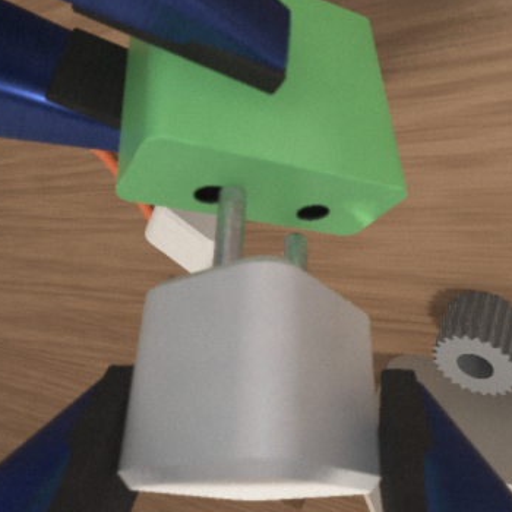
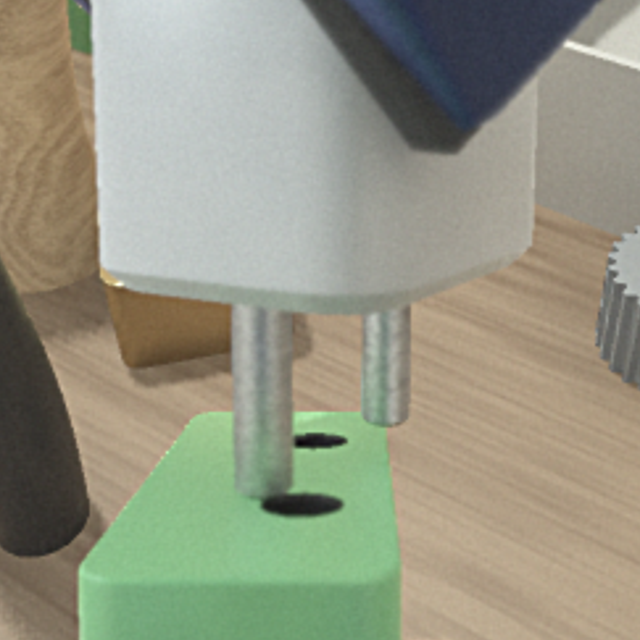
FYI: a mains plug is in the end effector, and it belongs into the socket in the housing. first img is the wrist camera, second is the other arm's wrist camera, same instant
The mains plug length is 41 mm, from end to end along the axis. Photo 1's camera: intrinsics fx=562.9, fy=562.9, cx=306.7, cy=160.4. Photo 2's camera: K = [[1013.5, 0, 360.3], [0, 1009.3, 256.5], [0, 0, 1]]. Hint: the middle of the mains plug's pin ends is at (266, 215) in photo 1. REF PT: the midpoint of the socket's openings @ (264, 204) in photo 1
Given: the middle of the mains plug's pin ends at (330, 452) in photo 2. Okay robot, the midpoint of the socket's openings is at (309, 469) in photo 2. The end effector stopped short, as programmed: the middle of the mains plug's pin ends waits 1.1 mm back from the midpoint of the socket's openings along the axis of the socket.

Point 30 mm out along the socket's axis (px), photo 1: (277, 393)
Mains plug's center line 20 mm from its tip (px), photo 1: (262, 331)
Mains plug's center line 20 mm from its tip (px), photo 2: (330, 210)
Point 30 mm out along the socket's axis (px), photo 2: (307, 95)
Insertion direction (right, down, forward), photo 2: [0.00, 1.00, 0.06]
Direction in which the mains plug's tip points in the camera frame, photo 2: [-0.01, 0.99, 0.16]
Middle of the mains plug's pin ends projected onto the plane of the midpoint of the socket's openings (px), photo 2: (330, 465)
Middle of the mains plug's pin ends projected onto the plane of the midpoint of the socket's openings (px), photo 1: (266, 209)

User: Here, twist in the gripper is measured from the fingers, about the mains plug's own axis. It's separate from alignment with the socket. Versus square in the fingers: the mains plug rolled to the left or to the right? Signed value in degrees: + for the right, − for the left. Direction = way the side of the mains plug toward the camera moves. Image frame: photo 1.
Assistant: -30

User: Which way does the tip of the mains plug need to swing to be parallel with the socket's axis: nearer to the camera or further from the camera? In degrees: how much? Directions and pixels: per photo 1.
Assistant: 2° nearer

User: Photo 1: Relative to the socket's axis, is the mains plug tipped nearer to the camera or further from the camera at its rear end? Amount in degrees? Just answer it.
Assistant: 2° nearer

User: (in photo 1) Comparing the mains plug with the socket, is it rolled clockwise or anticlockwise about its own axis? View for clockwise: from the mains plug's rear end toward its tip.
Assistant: Clockwise

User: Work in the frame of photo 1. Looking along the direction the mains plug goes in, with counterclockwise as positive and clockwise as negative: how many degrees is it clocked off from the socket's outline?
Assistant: -29°

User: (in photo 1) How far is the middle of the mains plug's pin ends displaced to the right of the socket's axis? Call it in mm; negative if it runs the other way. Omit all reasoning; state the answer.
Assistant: +0.1

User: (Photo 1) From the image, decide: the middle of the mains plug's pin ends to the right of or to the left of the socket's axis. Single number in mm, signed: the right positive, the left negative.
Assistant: +0.1

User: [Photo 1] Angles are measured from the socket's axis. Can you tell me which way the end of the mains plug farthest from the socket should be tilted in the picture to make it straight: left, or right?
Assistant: Right

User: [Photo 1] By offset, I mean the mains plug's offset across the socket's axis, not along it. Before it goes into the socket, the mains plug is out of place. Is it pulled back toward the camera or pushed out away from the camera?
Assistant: Pushed out
